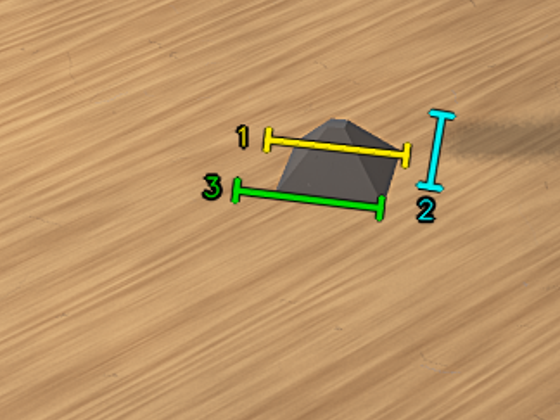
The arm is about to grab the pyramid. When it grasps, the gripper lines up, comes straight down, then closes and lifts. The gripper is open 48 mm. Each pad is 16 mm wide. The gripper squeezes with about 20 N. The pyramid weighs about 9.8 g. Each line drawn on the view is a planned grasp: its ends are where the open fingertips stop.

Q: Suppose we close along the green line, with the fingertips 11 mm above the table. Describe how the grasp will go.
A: The fingers miss it, and close on air.
